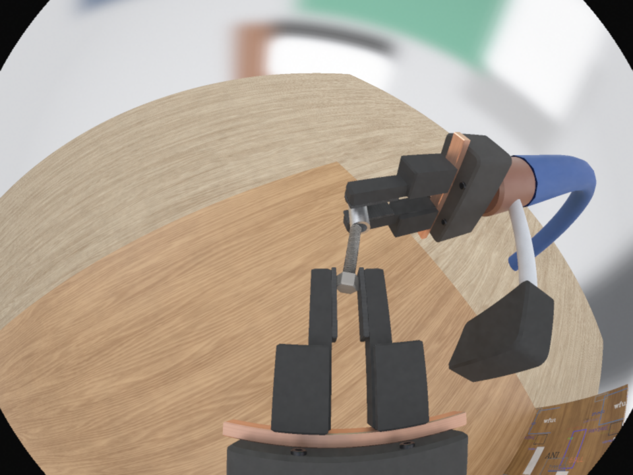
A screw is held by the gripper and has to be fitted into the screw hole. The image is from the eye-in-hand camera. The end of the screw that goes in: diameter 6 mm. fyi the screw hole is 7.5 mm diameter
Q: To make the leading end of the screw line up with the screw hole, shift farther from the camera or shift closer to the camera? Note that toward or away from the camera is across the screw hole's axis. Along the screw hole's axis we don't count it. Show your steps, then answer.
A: Leading end at [355, 228], screw hole at [360, 228]
Gap along the axis ≈ 1.2 mm
Pushed straight in, it lands at [355, 226]
Its miss has a component of 2.3 px closer to the camera
Scale that way ≈ 1.21 px/mm
Offset = 2.3 / 1.21 = 1.9 mm
Answer: farther

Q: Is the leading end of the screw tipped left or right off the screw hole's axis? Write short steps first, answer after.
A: Leading end at [355, 228]
30 mm back along its center line: [348, 277]
If it were straight, that would be at [361, 279]
The difference has a component of 12.4 px left
At about 2.23 px/mm, that's 12.4 / 2.23 = 5.6 mm
Its tail end leans asin(5.6 / 30) = 11° that way, so its leading end points right
Answer: right
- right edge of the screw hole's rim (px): [367, 227]
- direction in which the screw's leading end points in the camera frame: [0.22, -0.76, 0.61]
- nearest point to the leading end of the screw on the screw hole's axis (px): [360, 229]
